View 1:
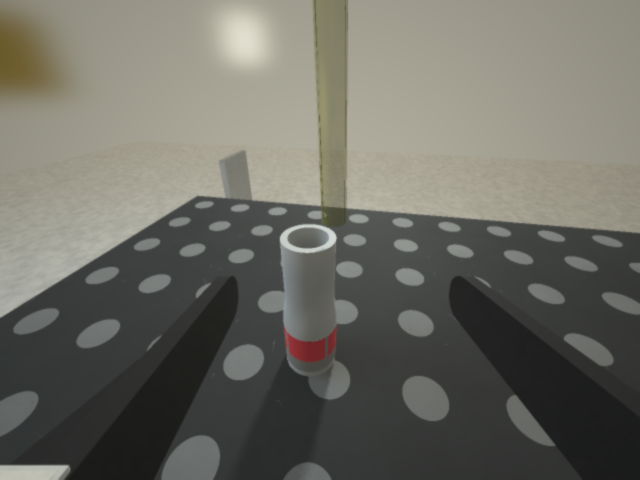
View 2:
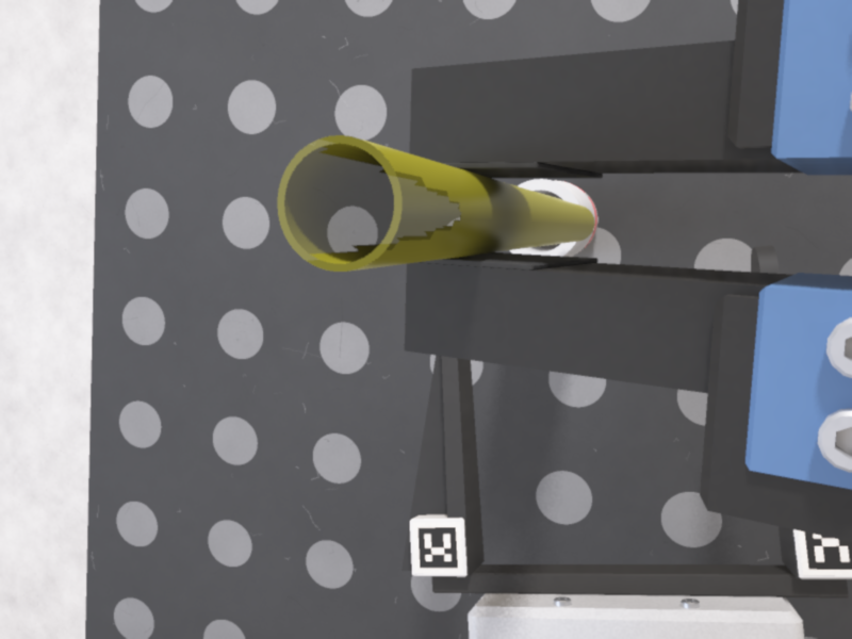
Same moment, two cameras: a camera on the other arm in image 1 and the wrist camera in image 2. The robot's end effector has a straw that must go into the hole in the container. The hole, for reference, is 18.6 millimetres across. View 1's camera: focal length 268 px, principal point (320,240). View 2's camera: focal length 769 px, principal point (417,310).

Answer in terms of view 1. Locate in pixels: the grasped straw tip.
(334,221)

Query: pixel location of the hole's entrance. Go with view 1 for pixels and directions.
(308,237)

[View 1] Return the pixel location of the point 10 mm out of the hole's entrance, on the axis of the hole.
(307,216)

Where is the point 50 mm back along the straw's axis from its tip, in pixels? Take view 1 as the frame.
(331,84)

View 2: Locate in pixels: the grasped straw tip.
(576,223)

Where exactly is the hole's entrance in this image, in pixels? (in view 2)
(539,221)

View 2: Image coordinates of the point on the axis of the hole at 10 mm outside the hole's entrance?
(535,221)

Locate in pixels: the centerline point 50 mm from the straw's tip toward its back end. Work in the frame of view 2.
(551,221)

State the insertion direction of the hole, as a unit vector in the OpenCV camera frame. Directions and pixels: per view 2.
[0.26, -0.11, 0.96]

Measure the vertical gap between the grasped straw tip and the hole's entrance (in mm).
8.8 mm

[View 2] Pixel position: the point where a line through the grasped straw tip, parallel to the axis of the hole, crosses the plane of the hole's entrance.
(578,223)

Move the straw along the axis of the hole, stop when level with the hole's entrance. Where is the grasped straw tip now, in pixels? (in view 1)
(333,239)

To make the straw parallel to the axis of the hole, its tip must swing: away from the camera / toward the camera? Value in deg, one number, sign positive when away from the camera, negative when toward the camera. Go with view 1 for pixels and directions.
+1

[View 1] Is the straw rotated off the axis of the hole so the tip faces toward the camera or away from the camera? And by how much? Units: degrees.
Toward, 1 degree

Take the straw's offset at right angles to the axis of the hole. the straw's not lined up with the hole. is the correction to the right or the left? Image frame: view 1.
to the left

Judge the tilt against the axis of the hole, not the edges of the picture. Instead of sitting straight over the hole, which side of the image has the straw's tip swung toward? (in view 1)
Right

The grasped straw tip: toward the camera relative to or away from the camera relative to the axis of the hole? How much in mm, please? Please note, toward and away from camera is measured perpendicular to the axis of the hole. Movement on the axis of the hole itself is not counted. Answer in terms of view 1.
Toward, 1.8 mm

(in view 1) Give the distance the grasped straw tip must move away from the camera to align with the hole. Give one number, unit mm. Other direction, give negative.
+1.8

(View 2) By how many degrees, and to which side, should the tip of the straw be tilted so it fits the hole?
3° to the left
